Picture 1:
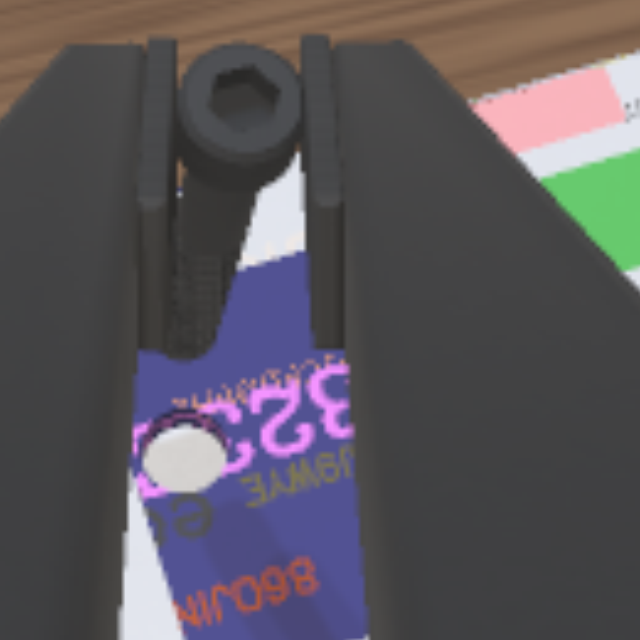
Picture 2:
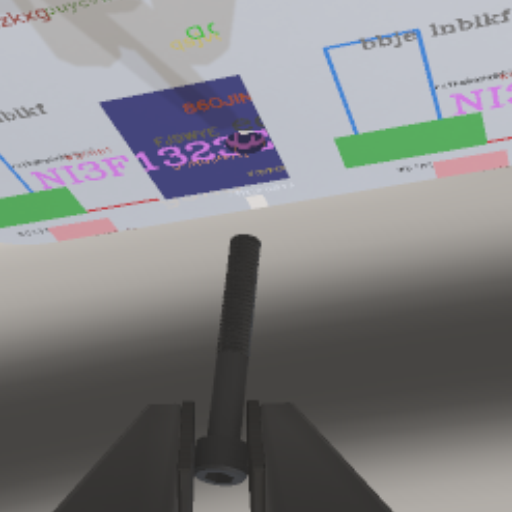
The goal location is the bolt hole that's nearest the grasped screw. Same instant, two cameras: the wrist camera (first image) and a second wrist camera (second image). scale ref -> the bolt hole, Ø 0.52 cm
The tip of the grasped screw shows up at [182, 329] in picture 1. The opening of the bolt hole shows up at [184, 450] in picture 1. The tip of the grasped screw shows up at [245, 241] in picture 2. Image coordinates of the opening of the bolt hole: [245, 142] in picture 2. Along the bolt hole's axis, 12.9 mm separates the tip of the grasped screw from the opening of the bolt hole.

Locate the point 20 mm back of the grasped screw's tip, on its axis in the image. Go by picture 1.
[219, 189]
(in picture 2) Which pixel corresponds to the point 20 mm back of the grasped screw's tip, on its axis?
[229, 389]
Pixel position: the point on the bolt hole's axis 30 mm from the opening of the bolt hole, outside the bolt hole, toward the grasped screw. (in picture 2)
[250, 360]
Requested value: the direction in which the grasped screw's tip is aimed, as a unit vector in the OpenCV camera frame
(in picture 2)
[0.10, -0.88, 0.46]
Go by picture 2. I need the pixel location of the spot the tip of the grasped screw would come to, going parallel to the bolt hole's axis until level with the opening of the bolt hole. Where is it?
[243, 153]
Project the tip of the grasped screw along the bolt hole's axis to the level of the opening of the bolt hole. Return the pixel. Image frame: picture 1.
[187, 409]
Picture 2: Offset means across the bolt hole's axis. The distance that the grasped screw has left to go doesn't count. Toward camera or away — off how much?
3 mm away from the camera.
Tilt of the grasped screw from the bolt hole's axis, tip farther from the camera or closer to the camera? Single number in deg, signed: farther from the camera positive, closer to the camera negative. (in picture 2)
1
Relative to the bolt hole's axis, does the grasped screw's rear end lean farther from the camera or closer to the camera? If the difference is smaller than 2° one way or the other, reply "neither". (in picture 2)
neither
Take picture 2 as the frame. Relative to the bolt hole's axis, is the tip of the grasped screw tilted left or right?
right
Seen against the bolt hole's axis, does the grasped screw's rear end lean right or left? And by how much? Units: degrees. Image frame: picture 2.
7° left
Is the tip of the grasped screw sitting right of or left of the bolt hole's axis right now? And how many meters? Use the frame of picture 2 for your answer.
0.000 m
